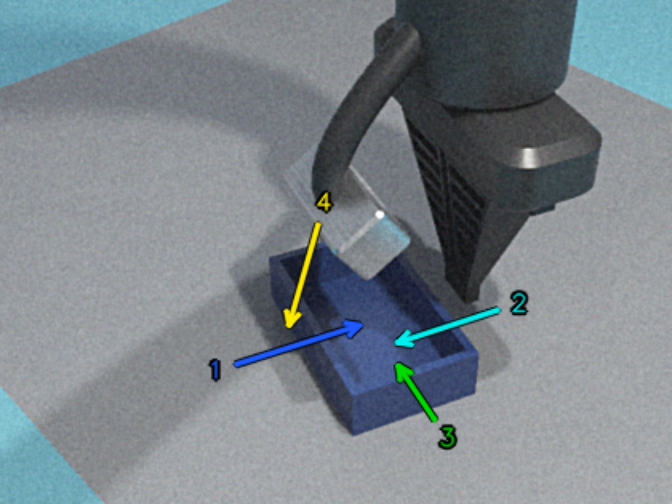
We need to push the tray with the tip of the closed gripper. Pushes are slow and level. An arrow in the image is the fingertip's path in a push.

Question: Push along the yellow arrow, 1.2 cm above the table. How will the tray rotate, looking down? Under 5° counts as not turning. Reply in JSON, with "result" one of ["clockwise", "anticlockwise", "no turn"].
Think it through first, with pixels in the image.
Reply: The push goes from (318, 224) to (289, 325).
In the image, it goes mostly down.
The center of mass is at (368, 328).
The push's line passes left of the center of mass.
Pushing down, left of the center of mass, turns it counterclockwise.
Answer: {"result": "anticlockwise"}
